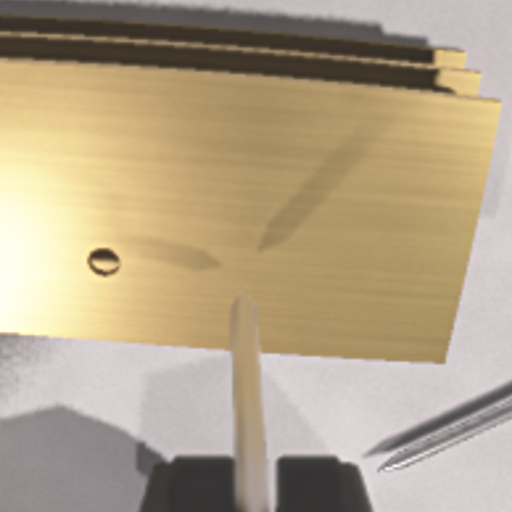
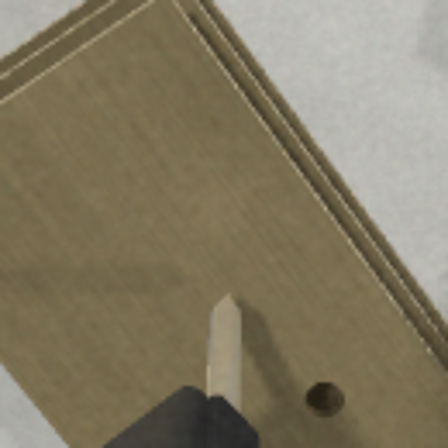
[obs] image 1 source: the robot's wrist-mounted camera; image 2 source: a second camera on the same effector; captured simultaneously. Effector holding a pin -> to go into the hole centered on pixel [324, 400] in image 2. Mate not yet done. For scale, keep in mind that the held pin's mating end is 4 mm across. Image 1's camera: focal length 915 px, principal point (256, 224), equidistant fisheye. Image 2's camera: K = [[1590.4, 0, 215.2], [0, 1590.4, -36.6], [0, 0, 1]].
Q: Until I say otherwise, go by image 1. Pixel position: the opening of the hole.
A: (103, 262)
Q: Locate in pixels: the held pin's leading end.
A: (242, 289)
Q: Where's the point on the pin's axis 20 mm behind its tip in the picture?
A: (246, 364)
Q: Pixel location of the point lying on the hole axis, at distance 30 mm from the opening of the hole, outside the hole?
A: (72, 371)
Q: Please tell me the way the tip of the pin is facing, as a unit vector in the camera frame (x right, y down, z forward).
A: [-0.04, -0.46, 0.89]
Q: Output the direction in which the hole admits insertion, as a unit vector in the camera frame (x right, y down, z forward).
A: [0.00, -0.46, 0.89]
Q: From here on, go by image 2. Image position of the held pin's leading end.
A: (226, 297)
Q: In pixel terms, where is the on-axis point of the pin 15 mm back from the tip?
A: (225, 349)
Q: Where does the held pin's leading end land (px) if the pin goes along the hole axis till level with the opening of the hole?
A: (226, 276)
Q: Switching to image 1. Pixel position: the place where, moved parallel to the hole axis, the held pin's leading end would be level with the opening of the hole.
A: (243, 270)
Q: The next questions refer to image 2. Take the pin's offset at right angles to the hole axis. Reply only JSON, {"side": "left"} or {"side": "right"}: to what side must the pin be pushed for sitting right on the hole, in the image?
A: {"side": "right"}
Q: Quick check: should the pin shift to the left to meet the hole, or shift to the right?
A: It should shift to the right.
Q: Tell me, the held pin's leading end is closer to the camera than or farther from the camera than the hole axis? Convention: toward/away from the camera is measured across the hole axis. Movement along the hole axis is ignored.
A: closer
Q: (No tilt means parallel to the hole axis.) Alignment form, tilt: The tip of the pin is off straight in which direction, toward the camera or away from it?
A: The tip is off straight by 2° away from the camera.
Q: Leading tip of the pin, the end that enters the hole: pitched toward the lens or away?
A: Away
